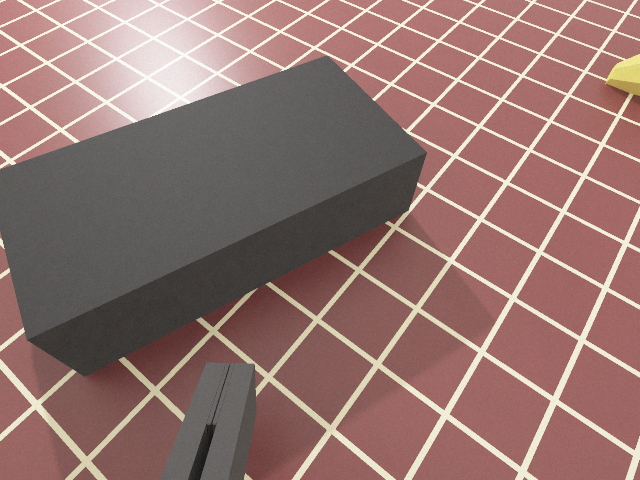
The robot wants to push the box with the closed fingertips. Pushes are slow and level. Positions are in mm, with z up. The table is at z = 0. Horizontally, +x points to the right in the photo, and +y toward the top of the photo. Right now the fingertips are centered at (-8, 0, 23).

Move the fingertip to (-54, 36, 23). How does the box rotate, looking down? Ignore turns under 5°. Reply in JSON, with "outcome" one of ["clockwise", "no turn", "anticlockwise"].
{"outcome": "clockwise"}
